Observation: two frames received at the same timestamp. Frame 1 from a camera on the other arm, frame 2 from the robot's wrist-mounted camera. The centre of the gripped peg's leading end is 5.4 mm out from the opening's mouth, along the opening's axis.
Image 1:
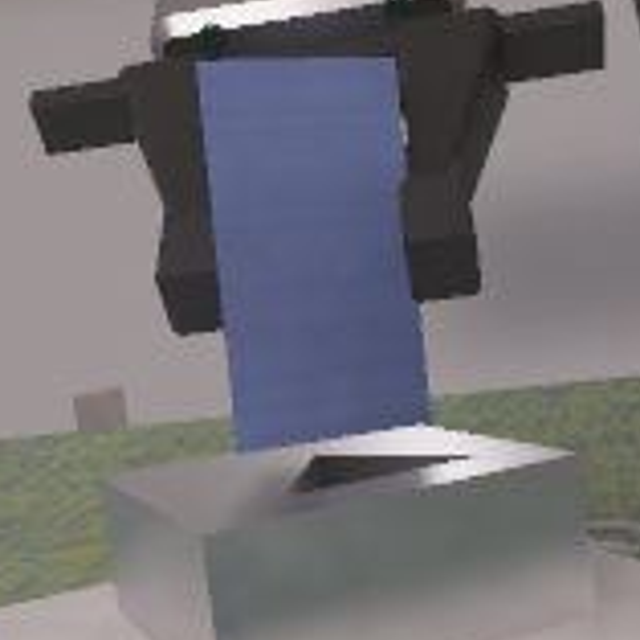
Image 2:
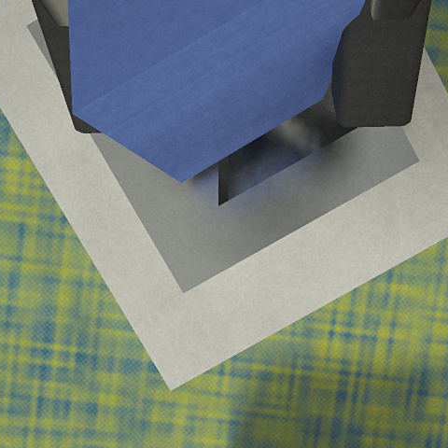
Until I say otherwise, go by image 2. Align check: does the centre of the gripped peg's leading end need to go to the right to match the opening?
yes
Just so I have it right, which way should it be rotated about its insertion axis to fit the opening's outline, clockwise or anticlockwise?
Clockwise
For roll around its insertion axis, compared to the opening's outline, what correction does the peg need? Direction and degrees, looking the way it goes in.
Clockwise 1.5°
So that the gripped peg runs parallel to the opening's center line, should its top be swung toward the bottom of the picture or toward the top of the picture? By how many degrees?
down, 1.3°
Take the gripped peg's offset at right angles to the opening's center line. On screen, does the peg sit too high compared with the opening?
Yes
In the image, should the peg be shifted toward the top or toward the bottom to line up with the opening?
Toward the bottom
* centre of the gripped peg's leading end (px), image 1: (313, 434)
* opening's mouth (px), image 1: (361, 468)
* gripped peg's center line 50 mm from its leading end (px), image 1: (280, 115)
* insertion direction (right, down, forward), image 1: [0.13, 0.99, 0.04]
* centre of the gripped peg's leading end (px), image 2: (227, 99)
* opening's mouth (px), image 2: (265, 125)
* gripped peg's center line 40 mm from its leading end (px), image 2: (202, 6)
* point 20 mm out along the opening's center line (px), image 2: (262, 103)
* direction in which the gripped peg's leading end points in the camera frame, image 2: [-0.05, -0.07, 1.00]
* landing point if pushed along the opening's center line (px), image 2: (230, 105)
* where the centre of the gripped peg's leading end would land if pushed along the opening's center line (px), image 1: (318, 468)
